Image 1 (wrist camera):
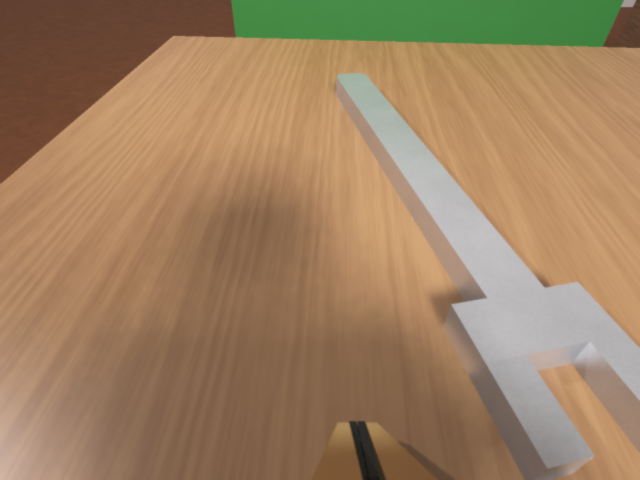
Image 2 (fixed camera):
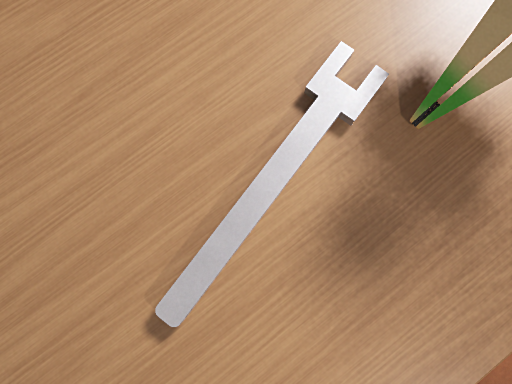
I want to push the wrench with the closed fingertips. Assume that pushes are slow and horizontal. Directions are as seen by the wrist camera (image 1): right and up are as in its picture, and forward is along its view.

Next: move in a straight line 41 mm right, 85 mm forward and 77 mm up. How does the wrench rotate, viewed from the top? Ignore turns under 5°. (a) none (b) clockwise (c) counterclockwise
a

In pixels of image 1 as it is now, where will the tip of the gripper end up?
(428, 178)
